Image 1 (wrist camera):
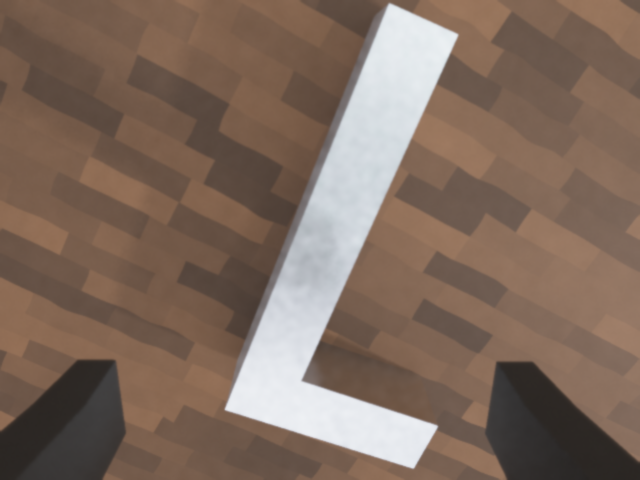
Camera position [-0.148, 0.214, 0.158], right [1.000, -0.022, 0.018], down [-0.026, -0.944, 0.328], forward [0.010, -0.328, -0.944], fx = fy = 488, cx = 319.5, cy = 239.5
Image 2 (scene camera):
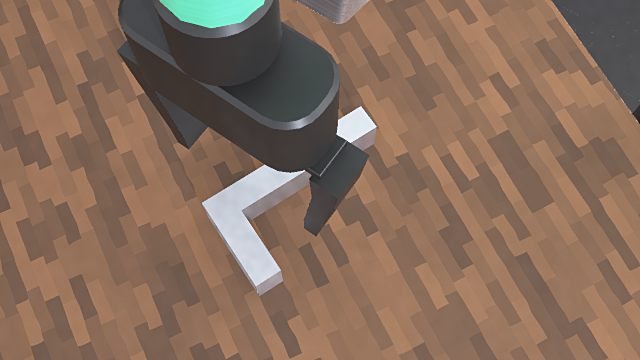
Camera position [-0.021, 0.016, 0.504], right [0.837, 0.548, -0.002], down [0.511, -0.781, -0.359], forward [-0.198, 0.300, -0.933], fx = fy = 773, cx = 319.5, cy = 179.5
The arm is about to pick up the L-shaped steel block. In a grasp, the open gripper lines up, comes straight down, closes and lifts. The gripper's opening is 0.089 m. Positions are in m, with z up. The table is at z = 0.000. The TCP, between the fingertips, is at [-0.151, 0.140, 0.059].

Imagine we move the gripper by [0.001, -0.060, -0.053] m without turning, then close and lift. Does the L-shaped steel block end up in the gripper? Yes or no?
No
